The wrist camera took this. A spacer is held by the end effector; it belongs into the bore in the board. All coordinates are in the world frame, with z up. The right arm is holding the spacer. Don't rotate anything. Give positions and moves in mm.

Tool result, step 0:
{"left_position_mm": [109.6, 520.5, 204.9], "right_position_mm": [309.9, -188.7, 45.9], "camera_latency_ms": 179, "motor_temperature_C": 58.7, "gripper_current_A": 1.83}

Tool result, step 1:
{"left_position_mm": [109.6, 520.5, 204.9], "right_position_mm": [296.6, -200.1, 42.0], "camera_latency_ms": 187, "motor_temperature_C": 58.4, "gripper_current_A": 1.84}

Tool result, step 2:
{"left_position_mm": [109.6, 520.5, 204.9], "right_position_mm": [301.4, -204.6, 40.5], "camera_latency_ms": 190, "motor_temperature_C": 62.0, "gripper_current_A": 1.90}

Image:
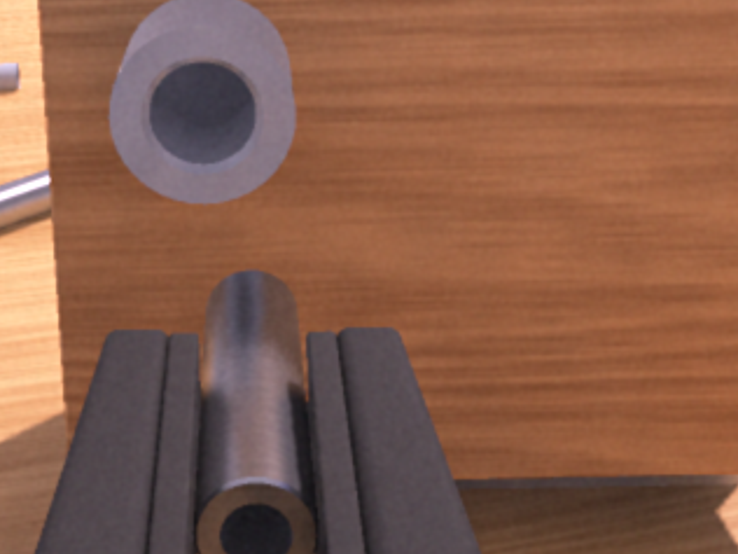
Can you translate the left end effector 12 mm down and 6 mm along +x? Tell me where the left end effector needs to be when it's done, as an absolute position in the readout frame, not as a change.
[115.6, 520.5, 192.9]
